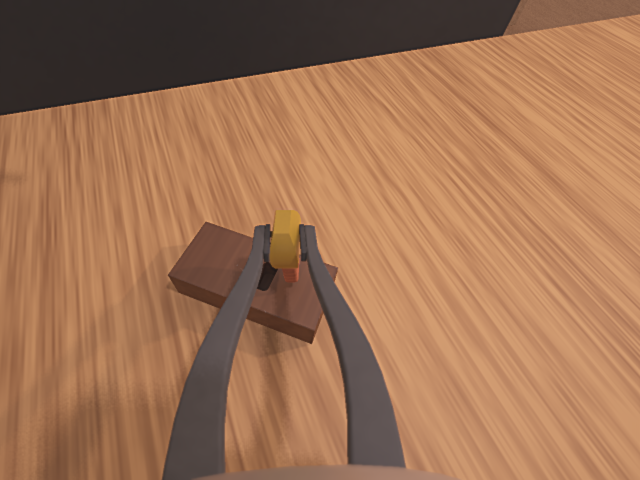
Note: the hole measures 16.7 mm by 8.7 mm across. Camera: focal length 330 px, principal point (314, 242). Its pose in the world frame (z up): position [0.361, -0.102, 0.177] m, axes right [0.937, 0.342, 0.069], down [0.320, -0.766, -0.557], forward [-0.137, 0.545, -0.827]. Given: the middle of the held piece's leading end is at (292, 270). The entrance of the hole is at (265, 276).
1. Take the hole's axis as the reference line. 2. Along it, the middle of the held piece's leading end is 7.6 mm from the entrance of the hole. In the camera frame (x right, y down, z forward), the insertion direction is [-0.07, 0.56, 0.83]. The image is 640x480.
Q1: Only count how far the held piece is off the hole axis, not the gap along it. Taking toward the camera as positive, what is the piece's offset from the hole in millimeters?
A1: 1.4 mm

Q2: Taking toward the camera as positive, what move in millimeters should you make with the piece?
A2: -1.4 mm

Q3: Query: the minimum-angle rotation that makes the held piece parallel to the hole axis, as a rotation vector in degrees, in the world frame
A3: [1, 8, 0]

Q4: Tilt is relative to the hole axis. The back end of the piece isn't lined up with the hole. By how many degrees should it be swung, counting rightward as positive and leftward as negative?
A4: +7°

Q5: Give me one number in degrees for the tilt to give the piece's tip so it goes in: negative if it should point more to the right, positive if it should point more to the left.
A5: +7°

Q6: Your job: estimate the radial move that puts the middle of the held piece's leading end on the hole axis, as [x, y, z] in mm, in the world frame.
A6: [-13.1, -4.6, 0.0]

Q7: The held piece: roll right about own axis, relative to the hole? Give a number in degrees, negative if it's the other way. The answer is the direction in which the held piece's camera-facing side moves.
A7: 19

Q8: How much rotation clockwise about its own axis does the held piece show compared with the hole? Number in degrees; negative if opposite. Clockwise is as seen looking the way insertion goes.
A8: -19

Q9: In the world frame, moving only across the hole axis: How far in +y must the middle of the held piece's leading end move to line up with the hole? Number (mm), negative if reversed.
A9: -4.6

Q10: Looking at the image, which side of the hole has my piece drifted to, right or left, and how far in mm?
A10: Right, 13.9 mm

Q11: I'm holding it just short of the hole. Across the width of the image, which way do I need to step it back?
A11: To the left.

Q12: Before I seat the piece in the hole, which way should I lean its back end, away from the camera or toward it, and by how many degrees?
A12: Toward the camera, by 4 degrees.
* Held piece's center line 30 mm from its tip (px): (284, 233)
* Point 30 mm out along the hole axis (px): (262, 244)
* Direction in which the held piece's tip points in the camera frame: [0.06, 0.60, 0.80]
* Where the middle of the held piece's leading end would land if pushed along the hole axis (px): (292, 277)
